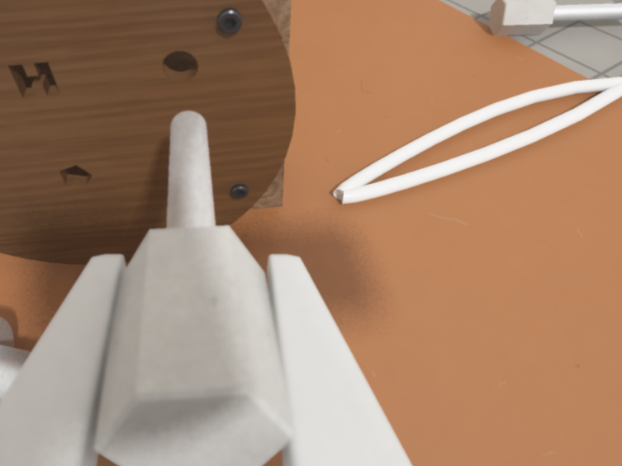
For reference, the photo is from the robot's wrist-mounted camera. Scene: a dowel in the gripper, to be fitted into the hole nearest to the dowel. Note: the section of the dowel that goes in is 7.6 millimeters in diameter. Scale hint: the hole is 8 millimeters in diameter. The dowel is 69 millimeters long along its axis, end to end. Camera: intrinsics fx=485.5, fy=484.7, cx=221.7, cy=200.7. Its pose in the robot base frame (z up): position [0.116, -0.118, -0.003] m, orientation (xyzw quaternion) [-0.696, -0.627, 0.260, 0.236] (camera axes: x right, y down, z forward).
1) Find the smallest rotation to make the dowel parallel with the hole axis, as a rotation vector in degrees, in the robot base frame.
[0, 13, -1]
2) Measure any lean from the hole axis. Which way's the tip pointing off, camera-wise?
Away from the camera.
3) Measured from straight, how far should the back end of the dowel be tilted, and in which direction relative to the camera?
13°, away from the camera
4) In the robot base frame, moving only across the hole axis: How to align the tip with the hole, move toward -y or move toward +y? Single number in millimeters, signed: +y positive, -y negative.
-0.9
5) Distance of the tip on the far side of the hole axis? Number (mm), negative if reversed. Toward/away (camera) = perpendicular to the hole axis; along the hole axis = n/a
5.5
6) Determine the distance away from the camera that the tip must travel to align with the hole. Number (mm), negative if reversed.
-5.5
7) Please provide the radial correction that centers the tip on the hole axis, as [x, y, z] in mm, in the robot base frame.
[0.0, -0.9, 5.7]
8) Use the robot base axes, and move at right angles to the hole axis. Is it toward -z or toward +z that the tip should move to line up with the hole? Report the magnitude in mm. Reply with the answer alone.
5.7 mm +z
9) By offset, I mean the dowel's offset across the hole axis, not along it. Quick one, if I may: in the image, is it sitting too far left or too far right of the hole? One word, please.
right
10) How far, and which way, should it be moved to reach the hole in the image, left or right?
1.5 mm left
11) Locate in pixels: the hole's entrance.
(180, 66)
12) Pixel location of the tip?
(188, 125)
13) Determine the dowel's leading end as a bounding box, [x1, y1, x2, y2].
[173, 112, 203, 138]
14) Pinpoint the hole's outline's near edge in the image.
(179, 50)
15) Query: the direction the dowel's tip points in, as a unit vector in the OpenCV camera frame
[-0.07, -0.58, 0.81]
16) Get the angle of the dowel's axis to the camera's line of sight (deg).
27
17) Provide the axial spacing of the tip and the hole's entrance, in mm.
13.7
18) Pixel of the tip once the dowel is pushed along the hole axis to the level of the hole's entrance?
(187, 87)
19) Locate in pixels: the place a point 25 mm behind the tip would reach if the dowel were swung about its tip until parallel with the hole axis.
(191, 216)
